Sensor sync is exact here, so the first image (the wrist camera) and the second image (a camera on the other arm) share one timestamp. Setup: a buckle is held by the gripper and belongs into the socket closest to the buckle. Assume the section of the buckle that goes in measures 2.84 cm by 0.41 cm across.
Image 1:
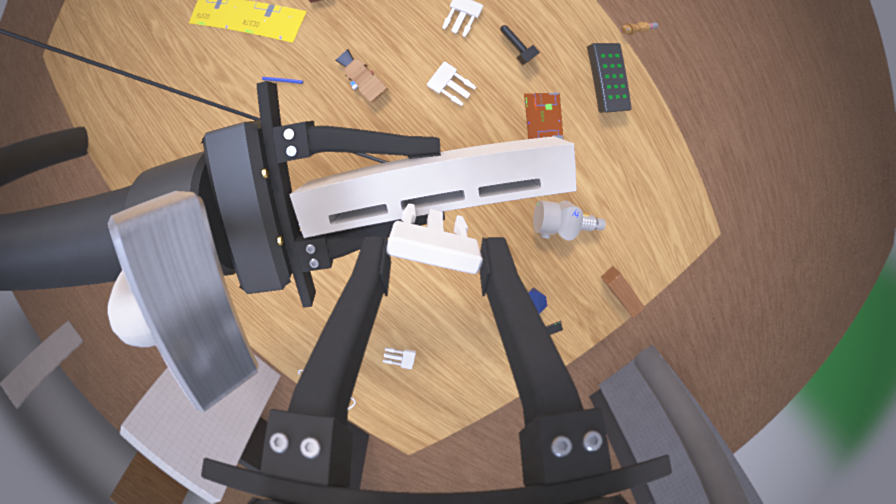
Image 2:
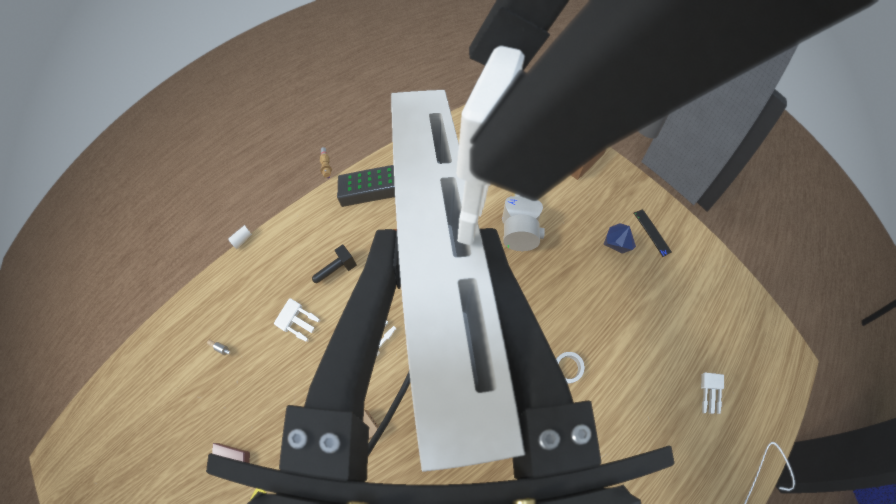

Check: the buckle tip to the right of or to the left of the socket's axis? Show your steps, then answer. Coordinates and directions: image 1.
Tip at [435, 214], socket at [432, 200]
Gap along the axis ≈ 1.8 mm
Pushed straight in, it lands at [435, 212]
Its miss has a component of 2.6 px right
Scale that way ≈ 2.2 px/mm
Offset = 2.6 / 2.2 = 1.2 mm
So: Right
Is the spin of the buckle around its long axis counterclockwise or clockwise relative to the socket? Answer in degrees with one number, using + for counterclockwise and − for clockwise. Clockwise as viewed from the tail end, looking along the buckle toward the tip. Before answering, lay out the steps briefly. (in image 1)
Across its tip, its midline runs from [407, 207] to [462, 220]
Matched to the socket, that would run from [407, 219] to [462, 209]
So it's rolled about 25° clockwise
So: -25
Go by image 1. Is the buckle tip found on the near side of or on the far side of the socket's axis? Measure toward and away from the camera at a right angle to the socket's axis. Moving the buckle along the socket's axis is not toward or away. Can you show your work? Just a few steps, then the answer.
Image 1: tip at [435, 214], socket at [432, 200]
Image 2: tip at [476, 208], socket at [454, 213]
Let g be the gap along the axis, d the offset away from image 1's camera, and s the offset to the right in image 1
s ≈ 1.2 mm
In image 1 it looks 6.3 mm out along the axis: 0.29 g + 0.96 d - 0.01 s = 6.3
In image 2 it looks 2.2 mm out along the axis: 0.61 g + 0.03 d + 0.79 s = 2.2
Solving: g = 1.8 mm, d = 6.0 mm
So: Far side
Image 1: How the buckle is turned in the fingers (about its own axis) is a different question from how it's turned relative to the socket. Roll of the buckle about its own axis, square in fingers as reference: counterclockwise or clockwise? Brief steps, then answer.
Across its tip, its midline runs from [407, 207] to [462, 220]
Square in the fingers, that would run from [406, 214] to [463, 214]
So it's rolled about 14° clockwise
So: Clockwise
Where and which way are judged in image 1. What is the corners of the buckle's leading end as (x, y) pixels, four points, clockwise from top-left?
[408, 203], [463, 216], [460, 224], [406, 211]
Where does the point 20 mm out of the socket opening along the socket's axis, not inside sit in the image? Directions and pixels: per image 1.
[432, 214]
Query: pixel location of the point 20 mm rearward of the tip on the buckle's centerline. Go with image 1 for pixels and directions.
[434, 230]
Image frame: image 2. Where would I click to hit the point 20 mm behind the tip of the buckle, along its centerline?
[485, 157]
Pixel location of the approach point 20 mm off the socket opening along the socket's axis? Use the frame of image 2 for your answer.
[459, 164]
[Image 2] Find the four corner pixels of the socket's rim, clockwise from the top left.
[439, 177], [455, 176], [472, 256], [453, 258]
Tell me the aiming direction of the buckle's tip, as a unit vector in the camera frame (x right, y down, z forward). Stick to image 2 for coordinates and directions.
[-0.04, 0.50, 0.86]
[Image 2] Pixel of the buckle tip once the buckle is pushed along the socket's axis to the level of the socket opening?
[475, 211]
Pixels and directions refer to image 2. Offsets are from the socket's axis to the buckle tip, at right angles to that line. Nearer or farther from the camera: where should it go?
nearer
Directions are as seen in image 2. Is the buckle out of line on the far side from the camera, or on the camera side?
On the far side from the camera, 1.7 mm.
